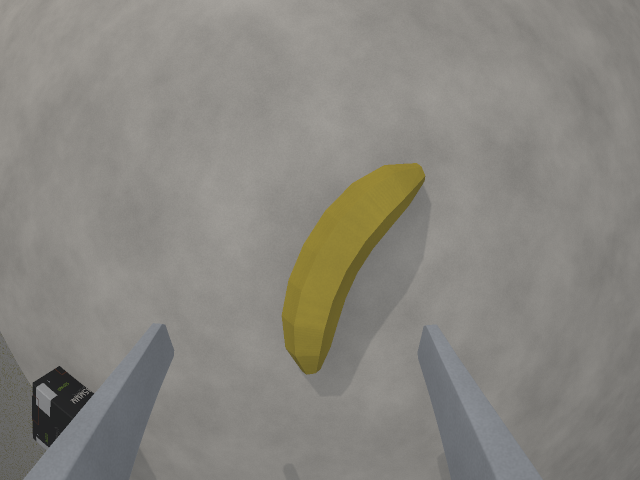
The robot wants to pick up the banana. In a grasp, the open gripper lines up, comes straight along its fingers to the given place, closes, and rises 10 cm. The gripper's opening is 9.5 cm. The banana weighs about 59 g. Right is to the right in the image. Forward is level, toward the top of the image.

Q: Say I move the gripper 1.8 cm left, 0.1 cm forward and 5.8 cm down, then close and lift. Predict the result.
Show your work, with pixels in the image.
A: Open fingertips: (185, 297) and (355, 299)
Their height above the table: 0.8 cm
Way in: clear.
The fingers overlap it by 2.1 cm from their tips.
Width at the pads: 3.9 cm
Once gripped, the pads press on it about 10° from head-on.
Weight: about 59 g
Center of mass: (339, 263)
The pads can hold that.
Answer: It's held firmly, and lifts cleanly.

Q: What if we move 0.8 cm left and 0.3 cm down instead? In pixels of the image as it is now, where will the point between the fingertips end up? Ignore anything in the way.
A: (270, 340)

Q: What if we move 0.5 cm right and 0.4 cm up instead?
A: (303, 348)
